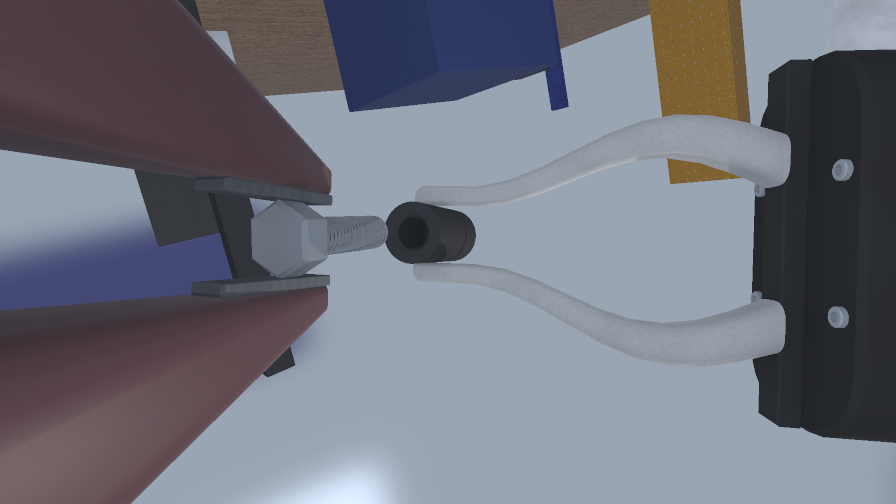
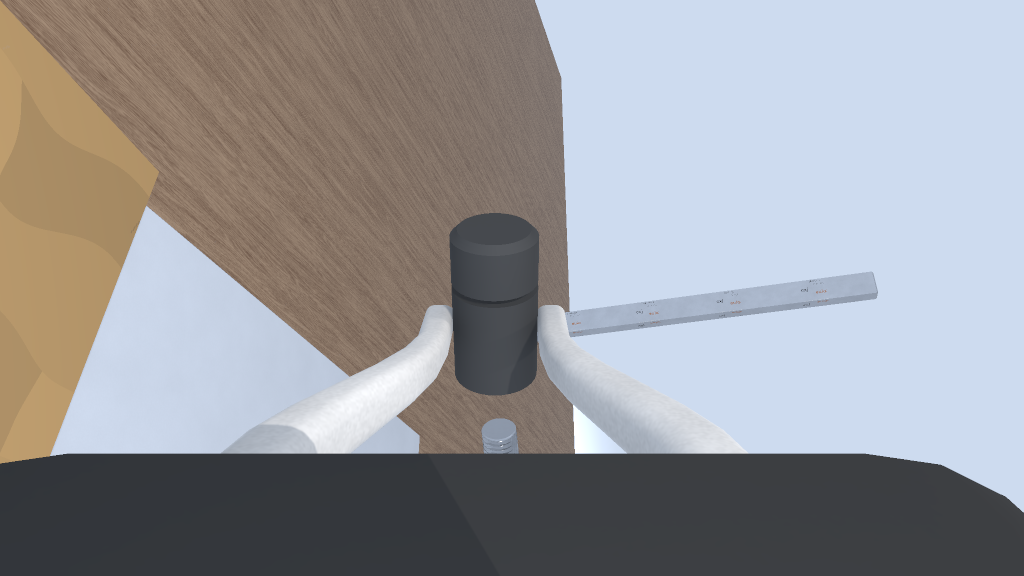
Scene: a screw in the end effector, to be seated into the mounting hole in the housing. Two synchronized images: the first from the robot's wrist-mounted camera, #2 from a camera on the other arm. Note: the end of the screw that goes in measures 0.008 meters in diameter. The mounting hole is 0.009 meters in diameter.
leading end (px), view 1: [374, 231]
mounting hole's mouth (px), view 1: [411, 232]
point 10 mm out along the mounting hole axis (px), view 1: [394, 231]
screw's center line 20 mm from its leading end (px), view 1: [324, 236]
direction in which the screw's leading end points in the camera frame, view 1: [0.36, -0.07, 0.93]
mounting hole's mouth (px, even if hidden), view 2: [495, 370]
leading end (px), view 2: [498, 428]
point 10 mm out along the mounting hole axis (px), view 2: [496, 408]
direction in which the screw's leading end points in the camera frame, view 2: [-0.08, -0.87, -0.49]
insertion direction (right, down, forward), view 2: [0.00, -0.87, -0.49]
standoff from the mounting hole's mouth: 17 mm
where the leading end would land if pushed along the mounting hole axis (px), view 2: [498, 365]
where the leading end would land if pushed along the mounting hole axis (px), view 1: [405, 234]
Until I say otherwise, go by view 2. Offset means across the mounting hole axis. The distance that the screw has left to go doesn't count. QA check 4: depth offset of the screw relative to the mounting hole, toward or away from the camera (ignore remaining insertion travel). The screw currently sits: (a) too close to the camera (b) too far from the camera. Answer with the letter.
b
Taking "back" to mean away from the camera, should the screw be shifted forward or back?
forward
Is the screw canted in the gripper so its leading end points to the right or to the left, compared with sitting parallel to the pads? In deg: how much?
left, 4°
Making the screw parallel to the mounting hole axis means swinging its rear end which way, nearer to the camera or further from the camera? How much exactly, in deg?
0°
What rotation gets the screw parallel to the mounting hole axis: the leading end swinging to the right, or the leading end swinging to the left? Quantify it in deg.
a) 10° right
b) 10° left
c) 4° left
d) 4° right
d
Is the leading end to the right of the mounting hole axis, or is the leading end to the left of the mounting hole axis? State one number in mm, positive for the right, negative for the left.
0
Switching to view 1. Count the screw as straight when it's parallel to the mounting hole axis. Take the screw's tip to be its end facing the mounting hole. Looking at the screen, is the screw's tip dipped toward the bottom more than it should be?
No
